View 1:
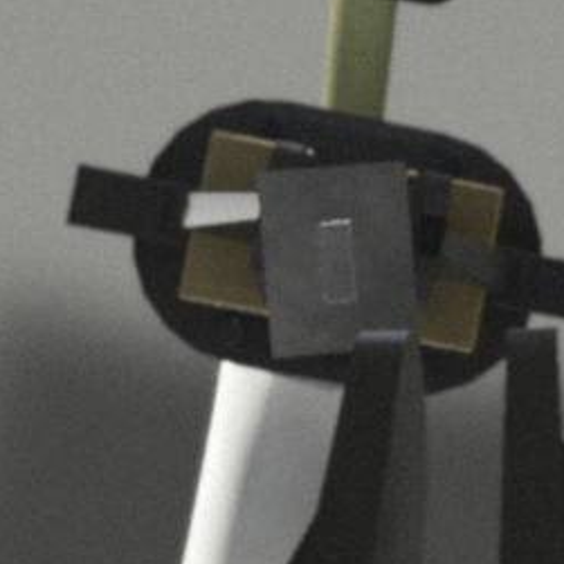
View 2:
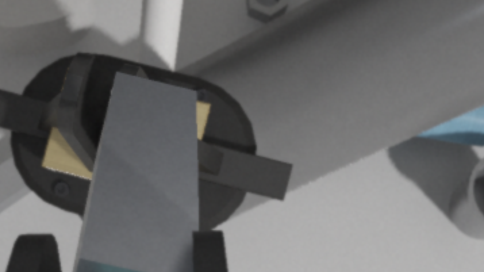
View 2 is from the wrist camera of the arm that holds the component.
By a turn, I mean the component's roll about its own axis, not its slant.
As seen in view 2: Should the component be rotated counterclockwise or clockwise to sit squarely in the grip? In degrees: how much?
Counterclockwise, 16°
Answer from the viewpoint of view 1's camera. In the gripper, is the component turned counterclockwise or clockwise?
Counterclockwise
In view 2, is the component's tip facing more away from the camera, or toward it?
Away
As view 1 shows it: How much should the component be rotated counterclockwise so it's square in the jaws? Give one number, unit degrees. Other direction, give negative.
-16
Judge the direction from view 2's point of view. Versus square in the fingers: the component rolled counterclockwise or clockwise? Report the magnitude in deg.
Clockwise, 16°
